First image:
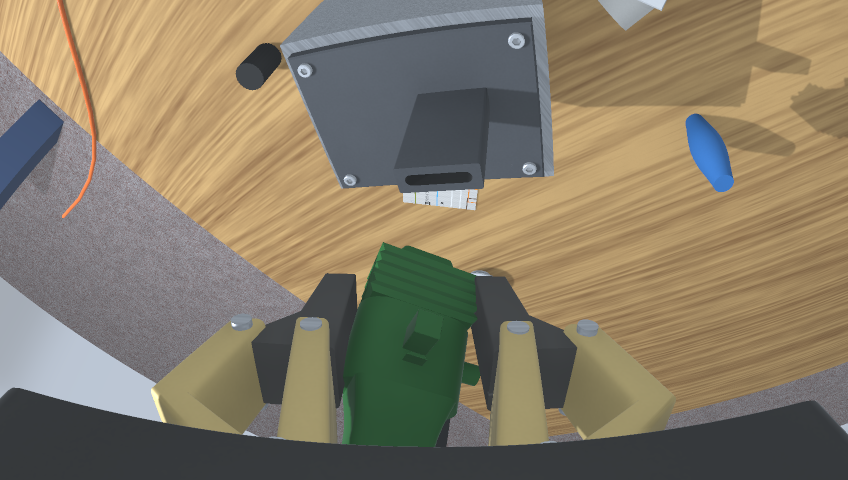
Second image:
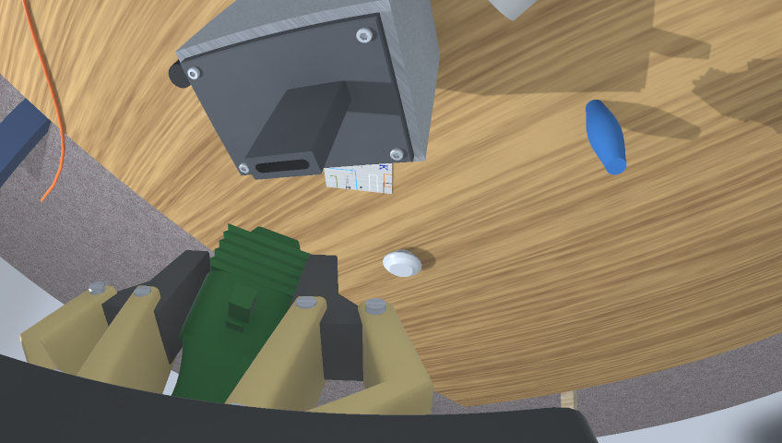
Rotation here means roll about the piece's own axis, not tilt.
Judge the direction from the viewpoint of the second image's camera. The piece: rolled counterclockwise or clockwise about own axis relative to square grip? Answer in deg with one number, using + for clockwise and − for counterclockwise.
18
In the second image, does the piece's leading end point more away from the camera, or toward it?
away
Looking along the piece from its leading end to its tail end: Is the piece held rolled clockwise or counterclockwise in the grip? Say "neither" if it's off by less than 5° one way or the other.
counterclockwise
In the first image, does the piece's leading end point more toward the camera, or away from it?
away
